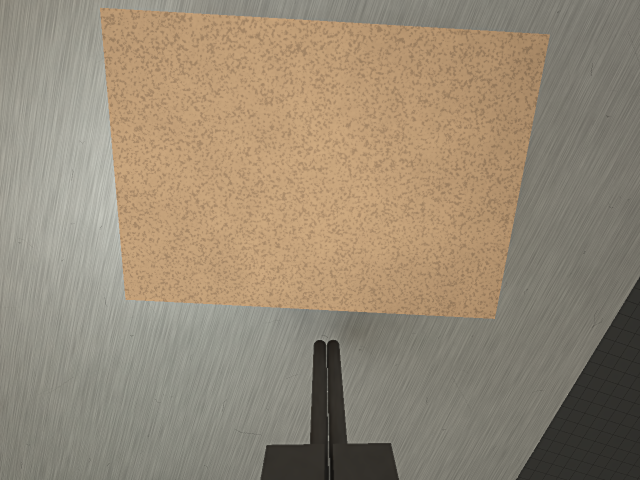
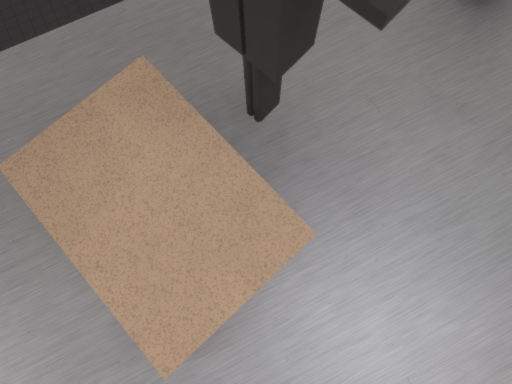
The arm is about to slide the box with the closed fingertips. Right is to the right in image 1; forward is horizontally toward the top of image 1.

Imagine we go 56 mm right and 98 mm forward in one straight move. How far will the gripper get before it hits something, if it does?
About 27 mm
